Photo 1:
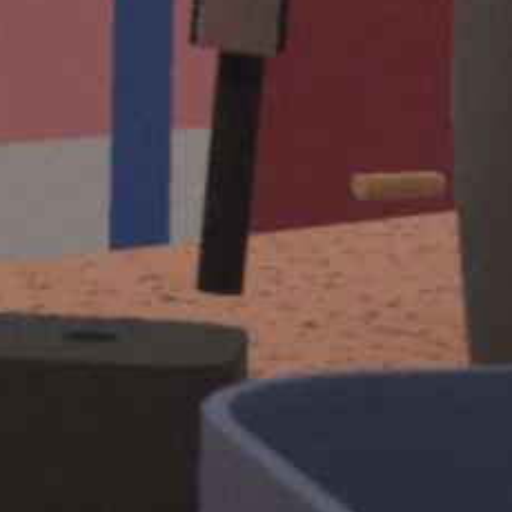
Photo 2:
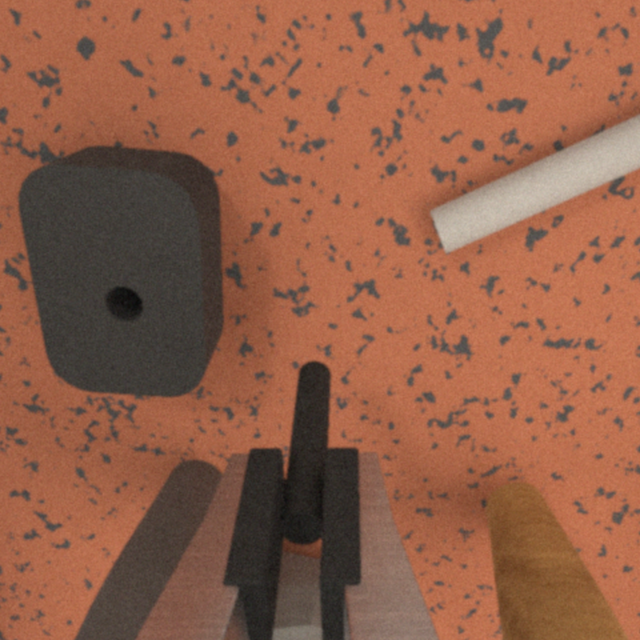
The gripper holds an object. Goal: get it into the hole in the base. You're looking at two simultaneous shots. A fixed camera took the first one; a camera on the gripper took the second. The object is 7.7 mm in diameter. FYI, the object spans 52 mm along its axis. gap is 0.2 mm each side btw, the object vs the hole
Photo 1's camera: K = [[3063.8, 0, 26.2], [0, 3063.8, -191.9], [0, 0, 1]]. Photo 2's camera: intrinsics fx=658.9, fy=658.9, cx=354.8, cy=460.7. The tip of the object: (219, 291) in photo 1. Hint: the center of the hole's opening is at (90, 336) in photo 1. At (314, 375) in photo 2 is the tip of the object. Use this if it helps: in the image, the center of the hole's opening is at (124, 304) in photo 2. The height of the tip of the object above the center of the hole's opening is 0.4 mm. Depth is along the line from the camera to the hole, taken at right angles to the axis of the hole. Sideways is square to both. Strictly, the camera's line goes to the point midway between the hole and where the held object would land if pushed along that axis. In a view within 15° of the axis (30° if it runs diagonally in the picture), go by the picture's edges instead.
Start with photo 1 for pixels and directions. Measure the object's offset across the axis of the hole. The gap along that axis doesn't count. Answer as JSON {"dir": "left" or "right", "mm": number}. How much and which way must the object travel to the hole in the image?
{"dir": "left", "mm": 20}
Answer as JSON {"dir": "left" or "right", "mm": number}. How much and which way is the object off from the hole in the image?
{"dir": "right", "mm": 20}
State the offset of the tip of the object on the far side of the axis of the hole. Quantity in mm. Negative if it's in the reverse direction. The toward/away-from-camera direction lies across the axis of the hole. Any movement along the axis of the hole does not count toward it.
40
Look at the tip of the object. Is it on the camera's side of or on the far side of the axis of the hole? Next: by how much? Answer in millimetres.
40 mm to the far side
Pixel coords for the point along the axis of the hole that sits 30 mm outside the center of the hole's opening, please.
(94, 132)
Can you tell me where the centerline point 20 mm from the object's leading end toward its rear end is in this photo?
(231, 167)
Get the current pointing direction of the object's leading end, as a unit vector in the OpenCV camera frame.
[-0.09, 1.00, 0.02]
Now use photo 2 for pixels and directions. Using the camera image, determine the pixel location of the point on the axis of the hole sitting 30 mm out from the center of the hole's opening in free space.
(77, 361)
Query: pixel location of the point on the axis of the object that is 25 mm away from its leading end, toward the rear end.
(309, 436)
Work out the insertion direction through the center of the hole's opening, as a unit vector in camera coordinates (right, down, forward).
[-0.01, -0.54, 0.84]
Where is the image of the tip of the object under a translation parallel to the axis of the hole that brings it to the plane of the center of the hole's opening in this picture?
(314, 374)
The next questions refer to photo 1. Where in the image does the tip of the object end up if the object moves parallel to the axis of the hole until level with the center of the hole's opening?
(219, 294)
